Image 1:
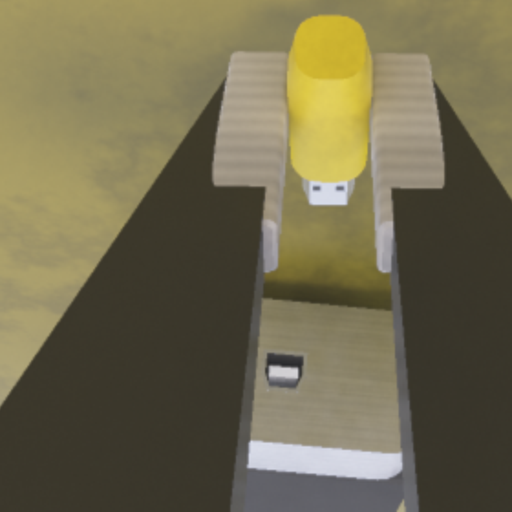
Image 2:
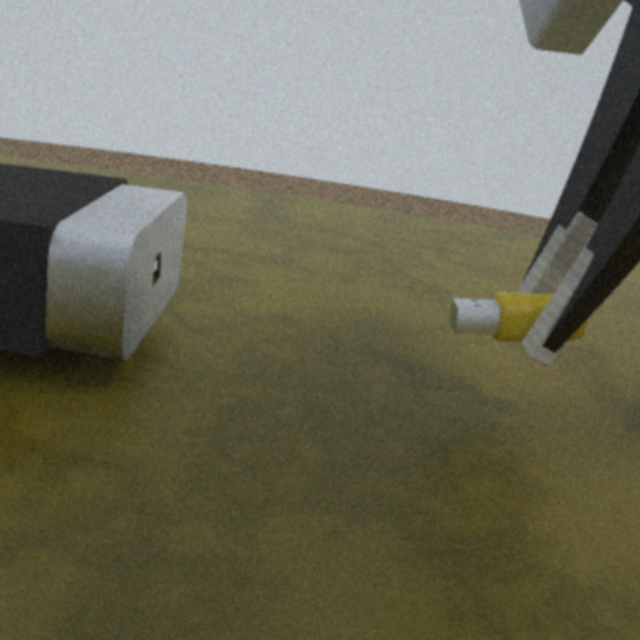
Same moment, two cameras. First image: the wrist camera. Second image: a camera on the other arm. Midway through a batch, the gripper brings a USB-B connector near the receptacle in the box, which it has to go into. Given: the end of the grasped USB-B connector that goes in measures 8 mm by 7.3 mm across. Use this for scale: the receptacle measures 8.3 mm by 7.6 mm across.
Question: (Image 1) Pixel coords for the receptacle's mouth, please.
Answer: [283, 370]

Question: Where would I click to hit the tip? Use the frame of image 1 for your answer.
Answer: [328, 184]

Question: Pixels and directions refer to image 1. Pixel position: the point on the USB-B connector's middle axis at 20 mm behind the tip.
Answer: [329, 118]

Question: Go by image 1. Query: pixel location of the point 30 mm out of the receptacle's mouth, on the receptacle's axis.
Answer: [292, 314]

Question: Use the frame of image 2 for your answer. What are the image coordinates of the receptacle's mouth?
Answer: [157, 268]

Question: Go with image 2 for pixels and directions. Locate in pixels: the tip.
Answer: [453, 314]

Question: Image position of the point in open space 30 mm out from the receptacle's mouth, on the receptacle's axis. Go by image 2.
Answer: [265, 284]

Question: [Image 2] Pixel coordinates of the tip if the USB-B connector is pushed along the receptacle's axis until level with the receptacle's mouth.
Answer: [155, 269]

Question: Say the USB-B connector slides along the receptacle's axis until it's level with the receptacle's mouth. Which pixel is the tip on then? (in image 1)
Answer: [295, 373]

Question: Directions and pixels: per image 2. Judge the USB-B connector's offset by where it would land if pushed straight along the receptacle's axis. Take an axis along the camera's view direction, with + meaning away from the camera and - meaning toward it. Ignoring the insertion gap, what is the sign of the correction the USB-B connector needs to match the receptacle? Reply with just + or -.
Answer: +

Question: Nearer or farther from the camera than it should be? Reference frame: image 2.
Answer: nearer

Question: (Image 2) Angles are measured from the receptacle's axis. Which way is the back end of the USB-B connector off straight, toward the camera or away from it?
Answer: Away from the camera, by 3°.

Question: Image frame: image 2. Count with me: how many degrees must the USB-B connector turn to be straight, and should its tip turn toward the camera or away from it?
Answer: 3 degrees, away from the camera.

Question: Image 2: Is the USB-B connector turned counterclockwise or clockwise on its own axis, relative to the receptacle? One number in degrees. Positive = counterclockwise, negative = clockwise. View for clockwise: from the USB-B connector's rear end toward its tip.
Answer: 3

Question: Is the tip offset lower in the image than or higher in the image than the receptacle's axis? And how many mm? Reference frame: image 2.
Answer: 0.4 mm lower

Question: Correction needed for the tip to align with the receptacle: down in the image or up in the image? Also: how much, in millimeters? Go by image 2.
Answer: 0.4 mm up
